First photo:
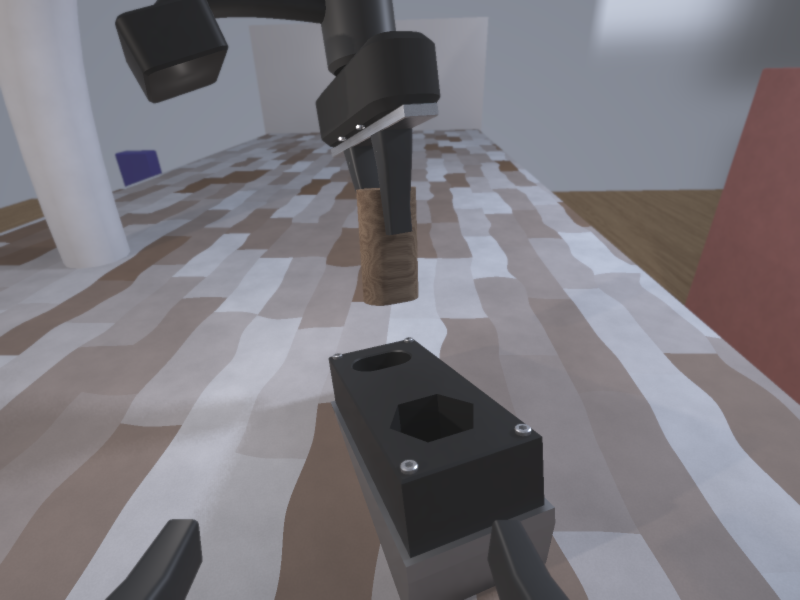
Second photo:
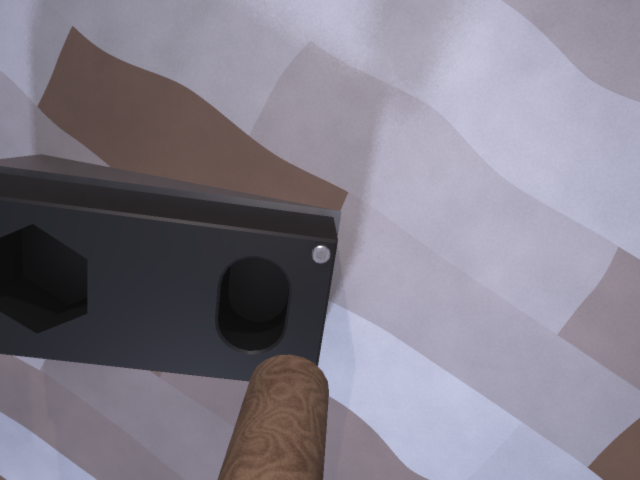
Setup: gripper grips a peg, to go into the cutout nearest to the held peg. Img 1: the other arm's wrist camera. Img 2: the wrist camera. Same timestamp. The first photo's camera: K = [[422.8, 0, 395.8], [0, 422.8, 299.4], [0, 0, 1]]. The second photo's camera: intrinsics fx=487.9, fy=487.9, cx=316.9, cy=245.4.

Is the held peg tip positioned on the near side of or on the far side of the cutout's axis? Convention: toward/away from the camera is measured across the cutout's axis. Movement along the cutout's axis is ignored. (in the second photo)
far side
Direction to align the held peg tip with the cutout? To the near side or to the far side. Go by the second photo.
near side
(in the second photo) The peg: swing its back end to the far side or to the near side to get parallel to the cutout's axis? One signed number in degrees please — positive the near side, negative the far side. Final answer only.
3
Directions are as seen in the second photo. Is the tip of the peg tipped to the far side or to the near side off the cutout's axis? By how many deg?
near side, 3°
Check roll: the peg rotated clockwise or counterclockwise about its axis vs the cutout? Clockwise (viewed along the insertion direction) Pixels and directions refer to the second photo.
counterclockwise
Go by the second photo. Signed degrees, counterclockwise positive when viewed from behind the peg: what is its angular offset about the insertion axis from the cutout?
+5
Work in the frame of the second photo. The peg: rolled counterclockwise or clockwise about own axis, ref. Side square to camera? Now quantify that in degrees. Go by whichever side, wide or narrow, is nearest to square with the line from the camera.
counterclockwise, 7°
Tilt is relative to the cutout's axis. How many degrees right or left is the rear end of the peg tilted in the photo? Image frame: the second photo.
4° left.
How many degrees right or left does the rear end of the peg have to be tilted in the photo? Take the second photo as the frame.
4° right.
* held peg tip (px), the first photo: x=391, y=298
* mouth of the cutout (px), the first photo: x=381, y=360
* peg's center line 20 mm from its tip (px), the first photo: x=390, y=269
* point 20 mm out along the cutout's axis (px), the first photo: x=377, y=330
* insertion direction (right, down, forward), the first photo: [0.11, 0.96, 0.25]
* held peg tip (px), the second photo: x=288, y=406
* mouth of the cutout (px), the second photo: x=252, y=306
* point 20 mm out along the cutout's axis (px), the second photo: x=246, y=332
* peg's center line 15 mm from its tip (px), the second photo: x=282, y=440
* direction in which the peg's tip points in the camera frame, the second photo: [0.06, -0.34, 0.94]
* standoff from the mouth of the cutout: 34.6 mm
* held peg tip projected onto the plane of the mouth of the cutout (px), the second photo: x=291, y=350
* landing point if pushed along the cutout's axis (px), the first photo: x=397, y=346
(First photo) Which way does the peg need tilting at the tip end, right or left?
Right
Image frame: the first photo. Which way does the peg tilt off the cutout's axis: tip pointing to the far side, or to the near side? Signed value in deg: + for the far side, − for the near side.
3
